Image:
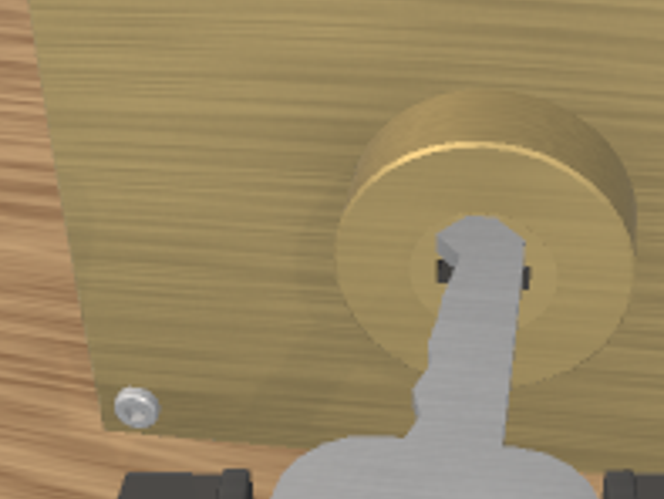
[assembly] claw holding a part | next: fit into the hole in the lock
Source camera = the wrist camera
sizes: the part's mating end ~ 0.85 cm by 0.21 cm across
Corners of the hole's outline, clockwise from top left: (436,259), (530,266), (529,289), (436,282)
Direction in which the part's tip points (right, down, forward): [0.12, -0.69, 0.71]
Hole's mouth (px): (483,274)
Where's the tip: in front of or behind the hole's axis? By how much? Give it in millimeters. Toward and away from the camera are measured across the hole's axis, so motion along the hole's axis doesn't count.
In front, 7.8 mm
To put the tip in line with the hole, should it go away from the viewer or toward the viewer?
Away
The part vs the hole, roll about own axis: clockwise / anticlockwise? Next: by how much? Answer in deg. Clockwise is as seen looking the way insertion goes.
0 degrees
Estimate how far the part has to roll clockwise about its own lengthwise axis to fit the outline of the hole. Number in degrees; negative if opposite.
0
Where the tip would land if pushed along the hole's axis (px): (484,207)
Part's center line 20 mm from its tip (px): (458,378)
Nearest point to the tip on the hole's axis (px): (480,292)
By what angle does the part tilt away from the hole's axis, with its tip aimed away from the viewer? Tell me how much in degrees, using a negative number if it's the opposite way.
-5
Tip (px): (481,225)
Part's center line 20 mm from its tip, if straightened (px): (458,363)
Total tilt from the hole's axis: 5 degrees
